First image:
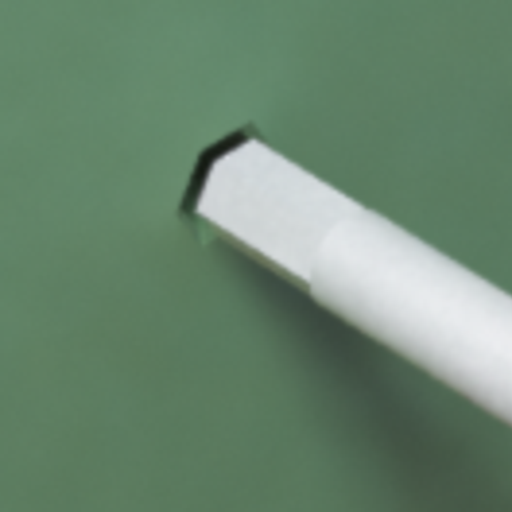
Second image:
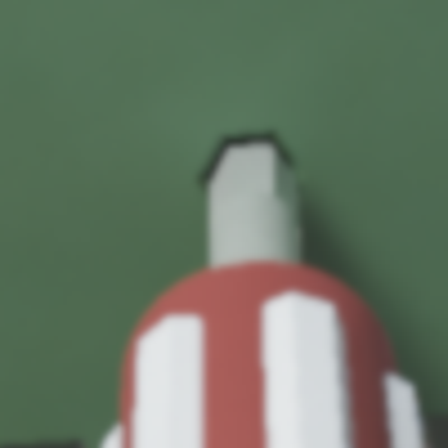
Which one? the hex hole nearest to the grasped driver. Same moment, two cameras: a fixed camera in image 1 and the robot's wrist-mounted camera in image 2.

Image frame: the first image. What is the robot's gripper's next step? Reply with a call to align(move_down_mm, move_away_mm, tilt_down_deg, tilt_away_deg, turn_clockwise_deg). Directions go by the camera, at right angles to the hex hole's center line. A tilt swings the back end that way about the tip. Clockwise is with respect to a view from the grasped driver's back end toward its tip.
align(0.1, -0.2, 0, 0, 0)
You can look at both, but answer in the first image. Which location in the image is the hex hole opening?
[226, 183]
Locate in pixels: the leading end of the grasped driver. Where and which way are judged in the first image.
[230, 184]
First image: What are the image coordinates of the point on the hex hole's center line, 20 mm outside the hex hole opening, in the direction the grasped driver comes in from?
[463, 334]
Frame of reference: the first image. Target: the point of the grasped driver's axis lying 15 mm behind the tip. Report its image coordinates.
[407, 296]
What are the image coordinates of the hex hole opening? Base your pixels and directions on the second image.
[251, 176]
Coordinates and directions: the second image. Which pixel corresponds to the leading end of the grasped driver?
[253, 178]
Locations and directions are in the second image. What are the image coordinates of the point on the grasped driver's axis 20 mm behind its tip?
[257, 291]
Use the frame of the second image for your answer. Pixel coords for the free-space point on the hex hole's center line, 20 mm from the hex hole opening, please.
[253, 289]
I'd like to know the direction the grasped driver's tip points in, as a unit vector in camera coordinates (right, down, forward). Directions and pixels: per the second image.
[0.04, -0.38, 0.92]
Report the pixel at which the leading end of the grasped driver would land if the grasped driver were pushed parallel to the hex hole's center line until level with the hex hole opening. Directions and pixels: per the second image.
[253, 177]
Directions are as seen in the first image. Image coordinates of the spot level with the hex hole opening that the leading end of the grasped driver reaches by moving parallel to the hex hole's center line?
[228, 183]
